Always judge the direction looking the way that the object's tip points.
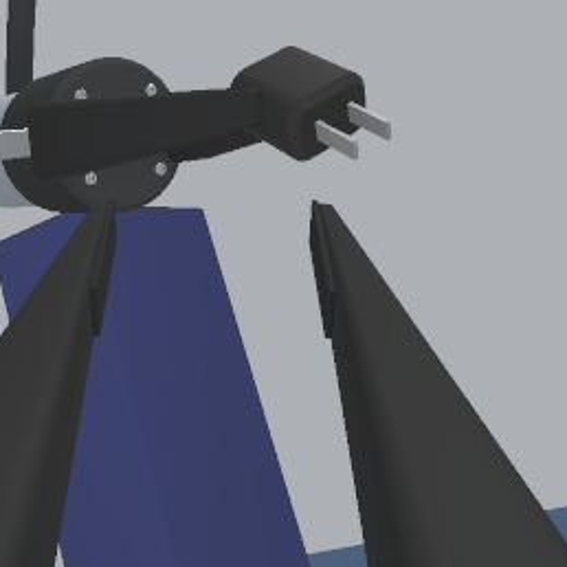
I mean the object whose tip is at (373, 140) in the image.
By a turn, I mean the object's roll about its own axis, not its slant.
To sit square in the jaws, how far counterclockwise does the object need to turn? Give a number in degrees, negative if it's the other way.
22

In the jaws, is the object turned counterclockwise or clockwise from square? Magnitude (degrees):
clockwise, 22°
